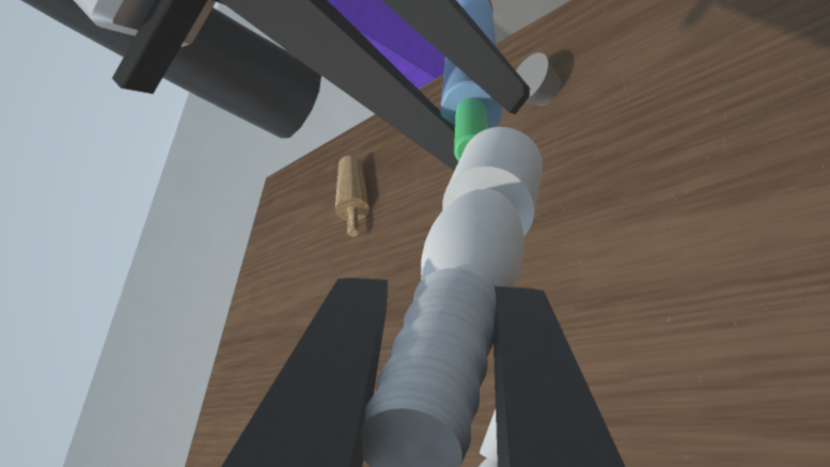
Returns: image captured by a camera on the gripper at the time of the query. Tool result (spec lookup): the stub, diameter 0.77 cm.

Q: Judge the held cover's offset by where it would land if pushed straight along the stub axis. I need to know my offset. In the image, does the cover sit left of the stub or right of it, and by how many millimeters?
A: Right of it, 6.4 mm
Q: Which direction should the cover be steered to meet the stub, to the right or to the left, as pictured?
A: It should be steered to the left.
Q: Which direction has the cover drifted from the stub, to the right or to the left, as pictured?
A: It has drifted to the right.
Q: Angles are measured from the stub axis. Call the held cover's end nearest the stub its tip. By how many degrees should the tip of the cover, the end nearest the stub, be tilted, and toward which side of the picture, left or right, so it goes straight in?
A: 9° to the left
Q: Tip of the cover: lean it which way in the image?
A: Left
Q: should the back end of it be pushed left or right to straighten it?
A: right
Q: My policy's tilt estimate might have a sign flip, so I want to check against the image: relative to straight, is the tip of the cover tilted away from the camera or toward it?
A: The tip is tilted away from the camera.
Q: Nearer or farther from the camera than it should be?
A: nearer
